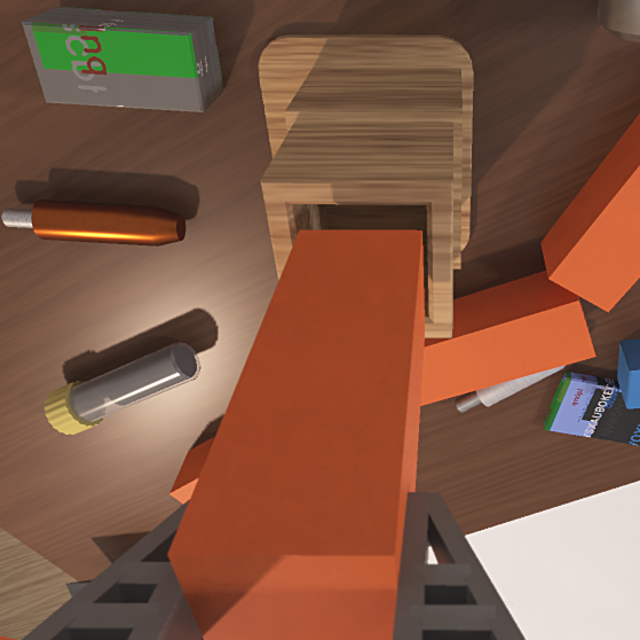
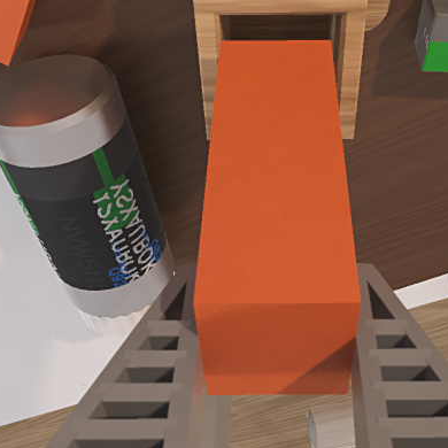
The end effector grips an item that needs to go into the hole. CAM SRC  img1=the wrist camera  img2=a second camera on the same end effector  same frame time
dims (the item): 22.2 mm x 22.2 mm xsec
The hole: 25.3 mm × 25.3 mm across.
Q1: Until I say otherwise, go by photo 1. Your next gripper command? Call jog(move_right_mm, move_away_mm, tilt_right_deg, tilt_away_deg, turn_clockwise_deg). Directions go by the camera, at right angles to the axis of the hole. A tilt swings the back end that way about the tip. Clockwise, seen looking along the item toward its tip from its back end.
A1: jog(-1.0, 0.3, 0, 0, 0)
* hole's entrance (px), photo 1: (364, 266)
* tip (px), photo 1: (365, 283)
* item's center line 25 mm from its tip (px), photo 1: (349, 364)
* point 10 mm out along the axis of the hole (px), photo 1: (358, 293)
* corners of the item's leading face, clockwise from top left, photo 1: (299, 229), (422, 230), (425, 331), (314, 330)
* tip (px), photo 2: (275, 90)
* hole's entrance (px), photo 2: (280, 73)
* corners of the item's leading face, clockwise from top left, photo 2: (220, 40), (330, 40), (325, 133), (227, 134)
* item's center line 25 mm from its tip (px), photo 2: (276, 162)
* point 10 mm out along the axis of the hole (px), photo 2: (280, 98)
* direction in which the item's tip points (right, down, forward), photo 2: [-0.01, -0.76, 0.65]
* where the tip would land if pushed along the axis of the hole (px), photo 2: (275, 73)
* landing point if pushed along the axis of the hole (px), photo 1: (369, 266)
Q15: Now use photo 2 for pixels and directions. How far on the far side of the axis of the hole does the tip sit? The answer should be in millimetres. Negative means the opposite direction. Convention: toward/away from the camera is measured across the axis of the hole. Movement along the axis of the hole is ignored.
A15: 0
